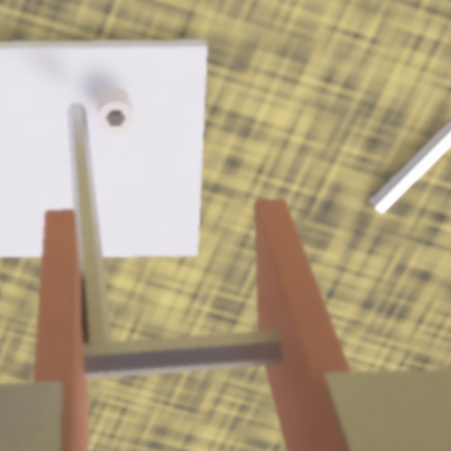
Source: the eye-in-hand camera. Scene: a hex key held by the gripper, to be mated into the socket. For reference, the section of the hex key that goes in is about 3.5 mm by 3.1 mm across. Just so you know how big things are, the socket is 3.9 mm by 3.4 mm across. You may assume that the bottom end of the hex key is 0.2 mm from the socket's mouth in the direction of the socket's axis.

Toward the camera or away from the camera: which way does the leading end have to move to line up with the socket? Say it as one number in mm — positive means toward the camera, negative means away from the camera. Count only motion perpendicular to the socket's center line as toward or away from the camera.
-2.6
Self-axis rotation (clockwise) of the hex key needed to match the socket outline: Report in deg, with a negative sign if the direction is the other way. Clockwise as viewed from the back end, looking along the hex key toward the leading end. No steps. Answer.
+4.2
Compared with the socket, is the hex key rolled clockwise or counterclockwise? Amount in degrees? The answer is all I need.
counterclockwise, 4.2°
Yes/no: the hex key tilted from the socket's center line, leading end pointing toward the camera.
no
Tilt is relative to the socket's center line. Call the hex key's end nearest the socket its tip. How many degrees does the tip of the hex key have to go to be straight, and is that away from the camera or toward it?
3.8°, toward the camera
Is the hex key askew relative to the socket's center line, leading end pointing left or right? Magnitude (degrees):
left, 1.0°
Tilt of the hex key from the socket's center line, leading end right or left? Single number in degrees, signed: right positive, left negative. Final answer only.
-1.0
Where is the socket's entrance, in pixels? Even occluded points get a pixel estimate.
[115, 118]
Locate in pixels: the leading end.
[76, 110]
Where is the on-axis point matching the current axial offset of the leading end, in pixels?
[115, 119]
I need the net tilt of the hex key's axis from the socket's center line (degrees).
3.9°
